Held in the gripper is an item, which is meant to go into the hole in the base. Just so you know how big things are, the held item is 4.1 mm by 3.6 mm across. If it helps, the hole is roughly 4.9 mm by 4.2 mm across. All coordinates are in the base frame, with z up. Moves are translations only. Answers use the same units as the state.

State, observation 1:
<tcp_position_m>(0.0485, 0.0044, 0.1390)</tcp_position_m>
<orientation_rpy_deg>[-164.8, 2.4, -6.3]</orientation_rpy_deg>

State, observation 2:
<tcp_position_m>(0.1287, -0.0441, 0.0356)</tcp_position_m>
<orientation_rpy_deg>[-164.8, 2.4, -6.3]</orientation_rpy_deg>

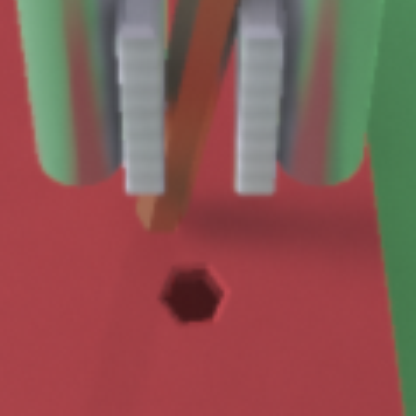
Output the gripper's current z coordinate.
0.0356

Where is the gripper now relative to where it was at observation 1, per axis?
(0.0802, -0.0485, -0.1034)

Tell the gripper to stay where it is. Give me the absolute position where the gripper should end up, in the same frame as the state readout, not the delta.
(0.1287, -0.0441, 0.0356)
